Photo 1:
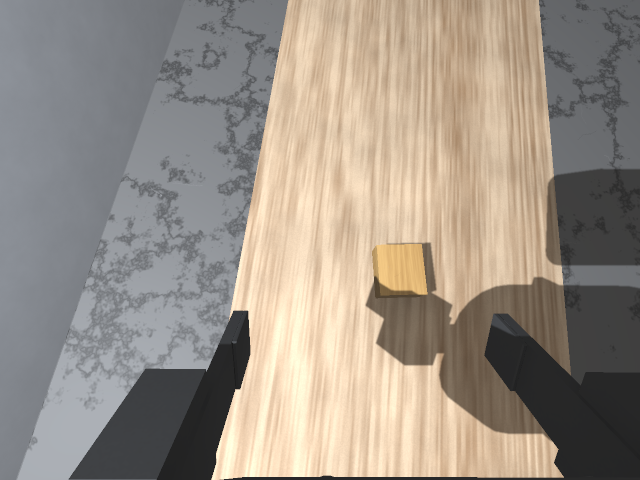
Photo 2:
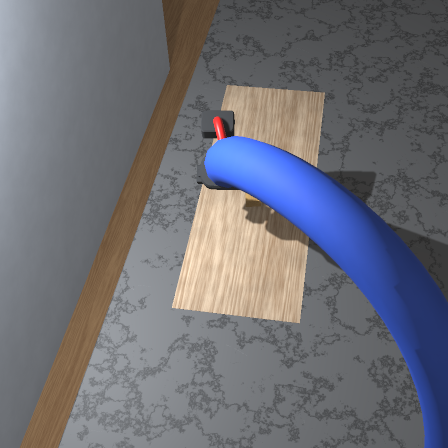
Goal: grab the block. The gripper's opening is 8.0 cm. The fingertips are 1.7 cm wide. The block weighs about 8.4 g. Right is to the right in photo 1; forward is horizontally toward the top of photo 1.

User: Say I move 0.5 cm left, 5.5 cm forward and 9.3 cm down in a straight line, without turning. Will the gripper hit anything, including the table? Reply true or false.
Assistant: true
